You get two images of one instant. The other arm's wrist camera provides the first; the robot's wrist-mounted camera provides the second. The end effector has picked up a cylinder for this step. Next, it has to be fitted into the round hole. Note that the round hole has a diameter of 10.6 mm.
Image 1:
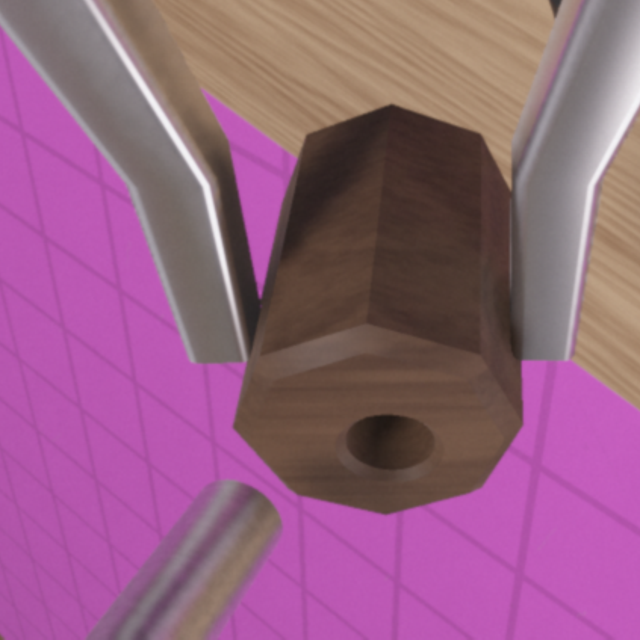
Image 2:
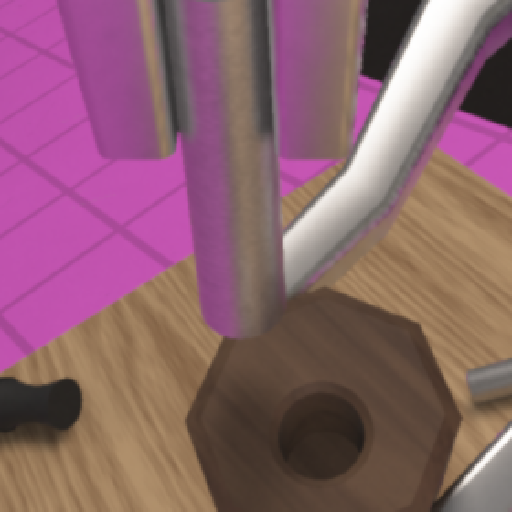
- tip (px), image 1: (241, 514)
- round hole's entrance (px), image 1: (389, 449)
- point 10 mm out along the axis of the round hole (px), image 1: (384, 520)
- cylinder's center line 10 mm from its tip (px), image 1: (197, 576)
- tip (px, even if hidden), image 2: (243, 307)
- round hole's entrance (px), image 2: (321, 433)
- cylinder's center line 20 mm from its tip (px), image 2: (233, 190)
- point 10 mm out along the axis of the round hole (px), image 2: (319, 414)
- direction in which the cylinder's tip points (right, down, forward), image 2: [-0.02, 0.75, 0.66]
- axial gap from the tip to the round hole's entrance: 11 mm
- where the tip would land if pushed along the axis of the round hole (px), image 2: (250, 333)
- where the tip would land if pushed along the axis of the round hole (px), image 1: (256, 437)

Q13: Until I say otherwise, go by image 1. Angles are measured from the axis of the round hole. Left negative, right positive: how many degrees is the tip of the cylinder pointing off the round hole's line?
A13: 17°

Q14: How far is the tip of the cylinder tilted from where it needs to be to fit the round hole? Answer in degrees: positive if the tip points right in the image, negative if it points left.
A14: +17°

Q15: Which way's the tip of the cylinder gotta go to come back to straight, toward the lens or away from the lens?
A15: Toward

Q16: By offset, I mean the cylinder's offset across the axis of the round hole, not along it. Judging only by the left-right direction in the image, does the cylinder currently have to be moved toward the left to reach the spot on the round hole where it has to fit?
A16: No

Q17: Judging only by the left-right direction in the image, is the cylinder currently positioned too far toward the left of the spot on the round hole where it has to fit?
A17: Yes
